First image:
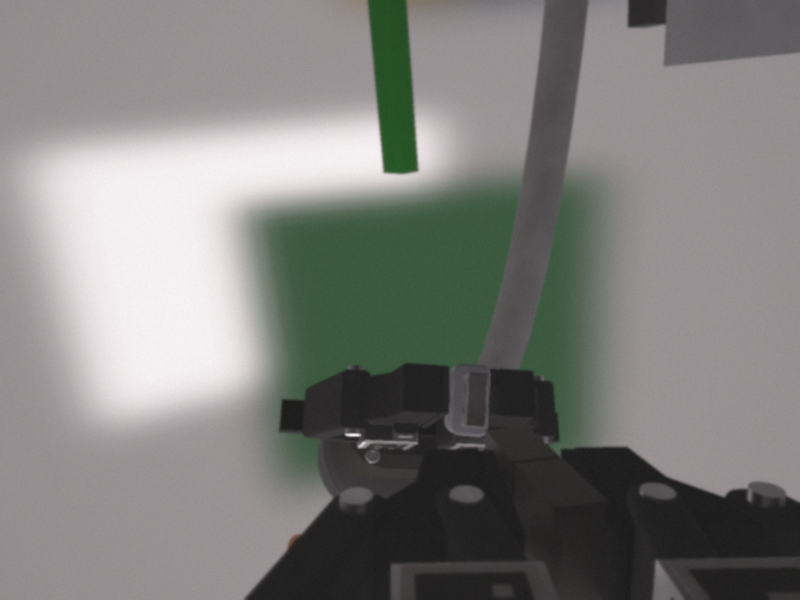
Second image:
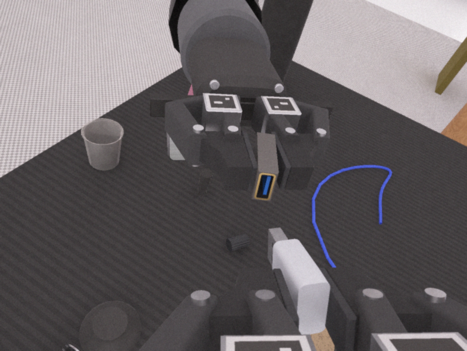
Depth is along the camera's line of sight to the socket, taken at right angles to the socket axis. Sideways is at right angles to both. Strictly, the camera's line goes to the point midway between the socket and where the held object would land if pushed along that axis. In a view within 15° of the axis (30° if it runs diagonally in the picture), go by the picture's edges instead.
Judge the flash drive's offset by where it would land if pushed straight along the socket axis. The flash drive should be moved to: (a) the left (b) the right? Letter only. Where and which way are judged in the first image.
a

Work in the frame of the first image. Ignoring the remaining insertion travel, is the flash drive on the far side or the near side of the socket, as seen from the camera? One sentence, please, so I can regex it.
It is on the near side.

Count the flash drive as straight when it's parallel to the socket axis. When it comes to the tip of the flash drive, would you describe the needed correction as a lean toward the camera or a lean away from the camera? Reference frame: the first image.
Away

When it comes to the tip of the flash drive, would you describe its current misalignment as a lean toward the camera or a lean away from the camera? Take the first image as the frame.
Toward

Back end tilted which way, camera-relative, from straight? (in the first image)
Away from the camera.
